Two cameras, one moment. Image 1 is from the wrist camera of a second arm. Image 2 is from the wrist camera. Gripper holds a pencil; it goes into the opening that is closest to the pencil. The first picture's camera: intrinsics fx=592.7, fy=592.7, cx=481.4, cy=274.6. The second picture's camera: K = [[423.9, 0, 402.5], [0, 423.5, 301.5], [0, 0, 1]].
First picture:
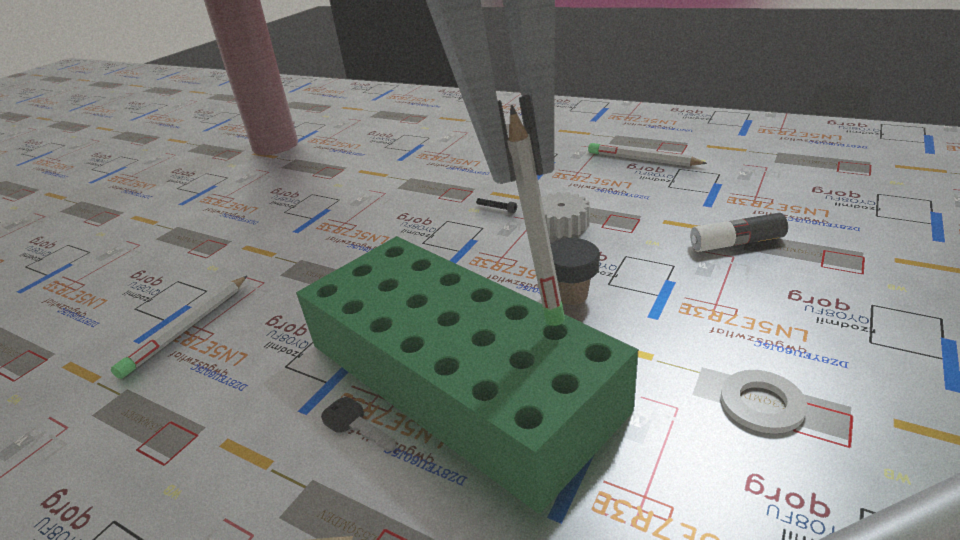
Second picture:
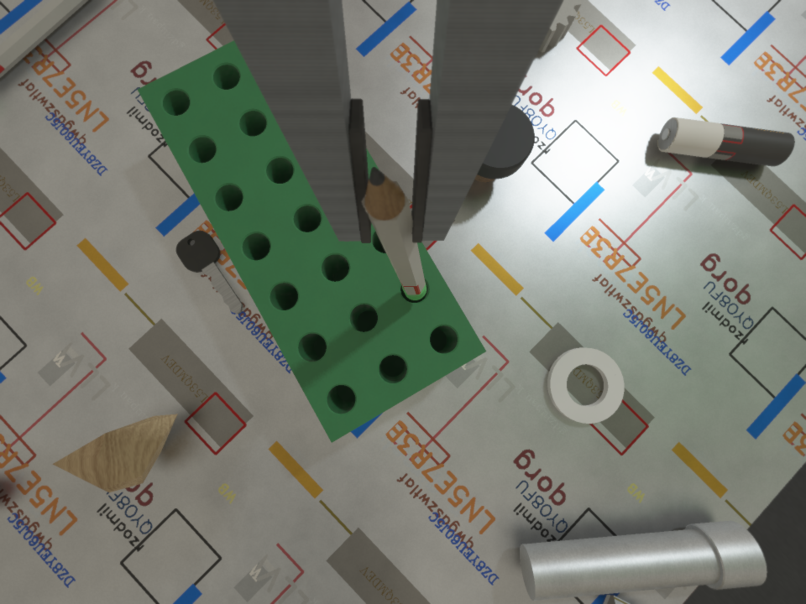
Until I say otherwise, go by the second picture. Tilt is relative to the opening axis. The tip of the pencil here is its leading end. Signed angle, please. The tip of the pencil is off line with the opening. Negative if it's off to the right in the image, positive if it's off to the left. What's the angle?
-7°
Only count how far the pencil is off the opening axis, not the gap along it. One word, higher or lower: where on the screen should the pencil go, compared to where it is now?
higher
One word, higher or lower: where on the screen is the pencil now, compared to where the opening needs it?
lower
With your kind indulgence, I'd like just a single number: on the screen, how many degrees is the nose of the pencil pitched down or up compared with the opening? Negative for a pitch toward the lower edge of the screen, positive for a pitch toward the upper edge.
-3°
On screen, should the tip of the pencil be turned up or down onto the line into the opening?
up
